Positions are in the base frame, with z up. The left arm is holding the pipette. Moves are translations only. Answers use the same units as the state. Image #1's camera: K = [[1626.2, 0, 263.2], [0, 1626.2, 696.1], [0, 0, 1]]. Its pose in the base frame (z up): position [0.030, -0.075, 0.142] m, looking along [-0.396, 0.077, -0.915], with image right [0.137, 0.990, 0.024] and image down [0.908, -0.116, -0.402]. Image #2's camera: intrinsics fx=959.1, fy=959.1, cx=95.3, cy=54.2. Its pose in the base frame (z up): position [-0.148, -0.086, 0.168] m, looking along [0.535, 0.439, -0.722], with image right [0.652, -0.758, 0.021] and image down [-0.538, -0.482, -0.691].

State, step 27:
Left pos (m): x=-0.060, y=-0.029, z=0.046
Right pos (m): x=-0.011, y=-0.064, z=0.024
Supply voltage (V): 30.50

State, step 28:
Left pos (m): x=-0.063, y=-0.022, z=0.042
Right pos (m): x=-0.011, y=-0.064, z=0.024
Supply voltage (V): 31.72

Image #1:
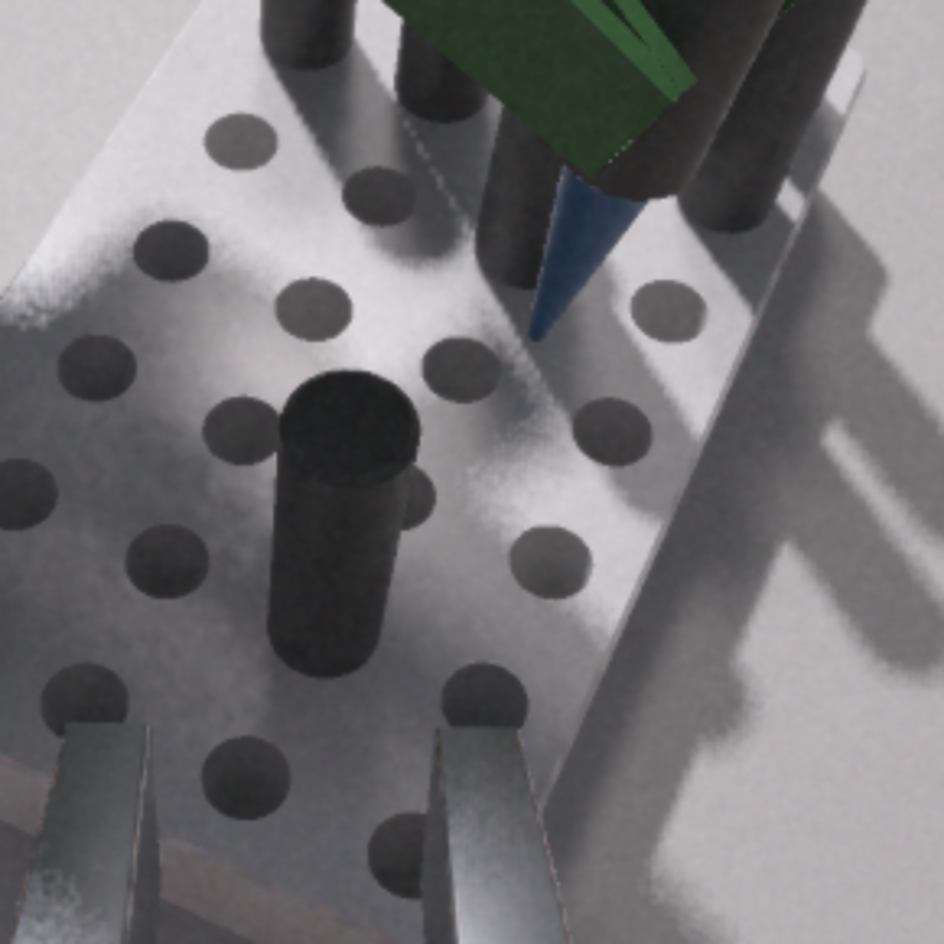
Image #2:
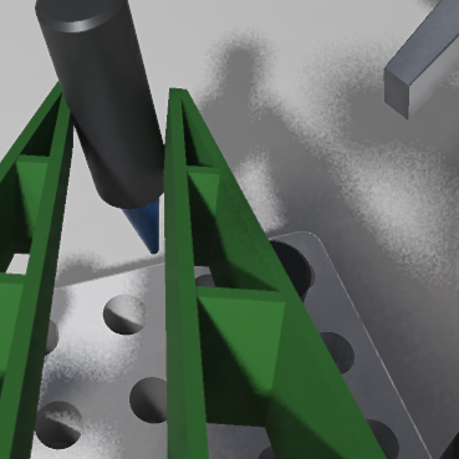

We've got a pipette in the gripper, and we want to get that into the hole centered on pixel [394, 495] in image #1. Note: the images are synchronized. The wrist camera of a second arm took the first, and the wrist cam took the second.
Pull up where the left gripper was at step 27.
x=-0.060, y=-0.029, z=0.046
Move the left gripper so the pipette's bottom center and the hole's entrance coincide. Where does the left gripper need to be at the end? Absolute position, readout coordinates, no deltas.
x=-0.070, y=-0.031, z=0.001
